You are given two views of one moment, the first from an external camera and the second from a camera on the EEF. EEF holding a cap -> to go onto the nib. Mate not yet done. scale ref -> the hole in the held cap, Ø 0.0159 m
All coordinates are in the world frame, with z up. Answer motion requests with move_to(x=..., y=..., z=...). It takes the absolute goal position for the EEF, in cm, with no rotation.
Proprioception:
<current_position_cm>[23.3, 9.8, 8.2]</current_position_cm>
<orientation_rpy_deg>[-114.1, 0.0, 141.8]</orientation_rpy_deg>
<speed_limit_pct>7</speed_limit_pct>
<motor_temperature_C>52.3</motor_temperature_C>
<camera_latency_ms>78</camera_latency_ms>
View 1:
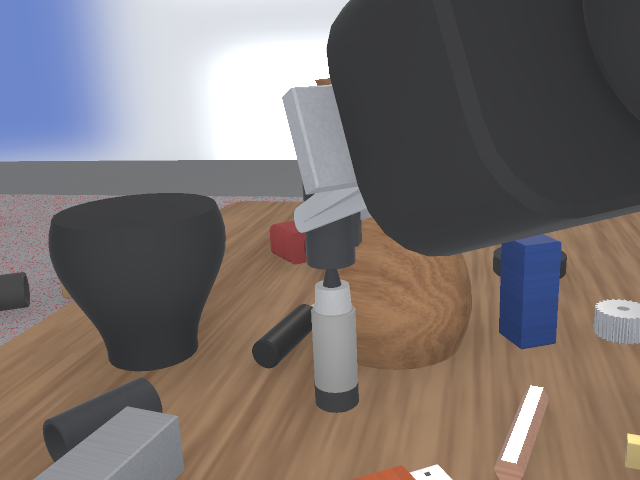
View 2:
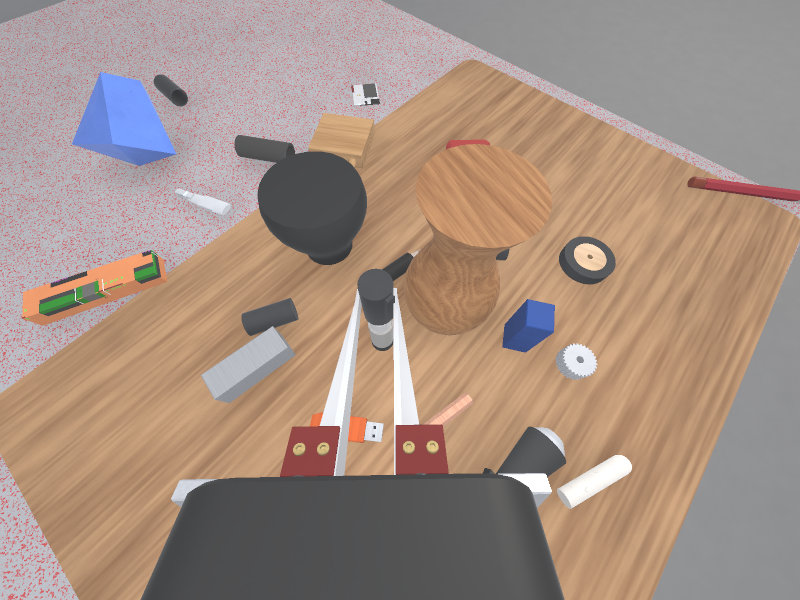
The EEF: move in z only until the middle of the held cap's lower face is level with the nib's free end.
move_to(x=23.3, y=9.8, z=7.9)
